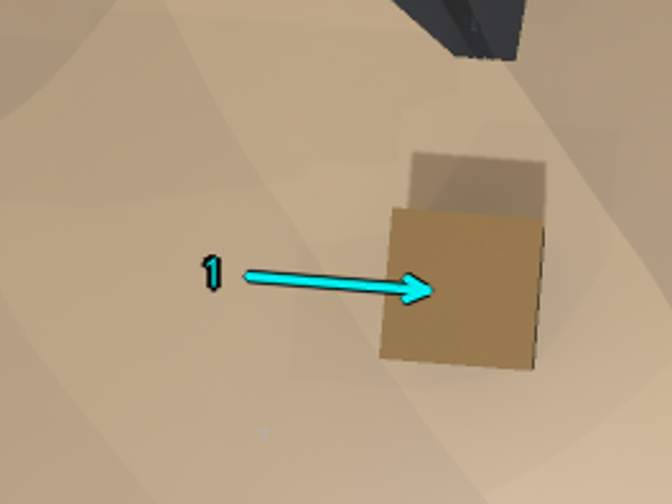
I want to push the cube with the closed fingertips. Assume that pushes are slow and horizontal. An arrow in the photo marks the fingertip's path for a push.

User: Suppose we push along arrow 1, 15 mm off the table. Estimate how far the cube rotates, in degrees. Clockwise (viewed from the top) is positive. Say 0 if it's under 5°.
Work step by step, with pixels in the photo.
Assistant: The push goes from (248, 276) to (426, 290).
In the photo, it goes mostly right.
The center of mass is at (468, 294).
The push's line passes through the center of mass.
Pushing right, through the center of mass, slides it with almost no turn.
Answer: 0
